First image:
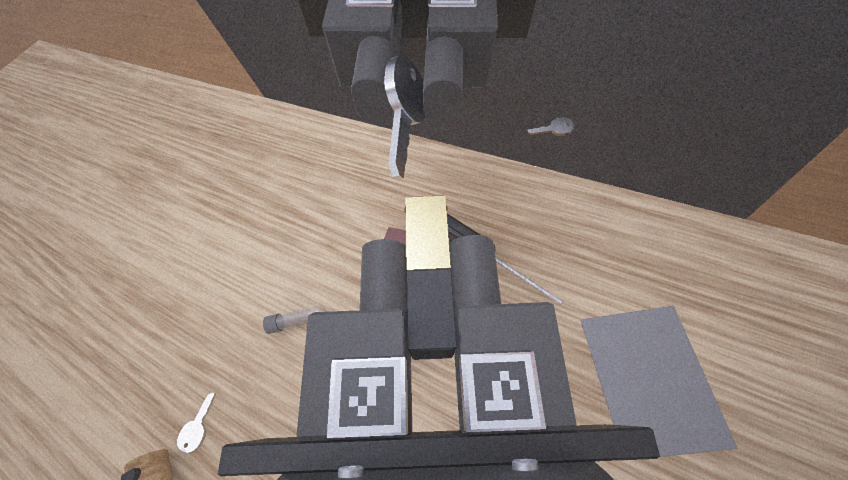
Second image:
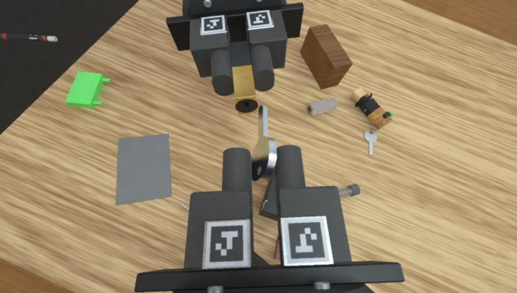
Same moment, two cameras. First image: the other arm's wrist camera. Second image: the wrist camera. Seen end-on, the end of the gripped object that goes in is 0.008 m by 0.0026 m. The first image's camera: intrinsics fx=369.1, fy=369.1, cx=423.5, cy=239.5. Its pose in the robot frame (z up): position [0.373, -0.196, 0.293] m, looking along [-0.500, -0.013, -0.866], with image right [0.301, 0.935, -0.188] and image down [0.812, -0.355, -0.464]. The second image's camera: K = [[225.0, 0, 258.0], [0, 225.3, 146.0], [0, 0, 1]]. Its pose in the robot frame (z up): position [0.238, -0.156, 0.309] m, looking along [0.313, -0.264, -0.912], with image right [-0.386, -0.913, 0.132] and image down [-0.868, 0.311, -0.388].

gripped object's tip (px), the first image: [398, 177]
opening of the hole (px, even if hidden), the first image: [425, 209]
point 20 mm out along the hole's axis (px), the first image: [423, 159]
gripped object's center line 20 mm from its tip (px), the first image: [403, 123]
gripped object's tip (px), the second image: [261, 107]
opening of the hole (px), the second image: [246, 106]
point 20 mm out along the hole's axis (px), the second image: [250, 135]
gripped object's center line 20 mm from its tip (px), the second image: [262, 136]
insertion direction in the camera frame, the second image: [-0.12, -0.90, 0.43]
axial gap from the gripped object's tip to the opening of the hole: 7.5 mm
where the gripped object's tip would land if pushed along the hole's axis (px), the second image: [260, 96]
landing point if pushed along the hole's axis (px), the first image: [398, 198]
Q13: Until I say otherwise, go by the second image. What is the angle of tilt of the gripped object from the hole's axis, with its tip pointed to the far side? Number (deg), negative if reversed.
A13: 7
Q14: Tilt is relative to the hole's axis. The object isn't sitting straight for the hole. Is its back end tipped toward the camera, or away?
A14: Toward
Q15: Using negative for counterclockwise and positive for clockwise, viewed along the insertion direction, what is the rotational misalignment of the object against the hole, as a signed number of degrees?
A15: +28°
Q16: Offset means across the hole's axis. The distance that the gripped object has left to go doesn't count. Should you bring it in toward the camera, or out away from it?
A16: Out away from it
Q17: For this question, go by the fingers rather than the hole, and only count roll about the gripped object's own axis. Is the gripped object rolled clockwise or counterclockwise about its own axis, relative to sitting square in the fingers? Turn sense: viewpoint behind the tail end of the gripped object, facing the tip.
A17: clockwise
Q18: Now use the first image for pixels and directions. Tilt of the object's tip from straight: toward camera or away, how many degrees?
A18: Away, 7°
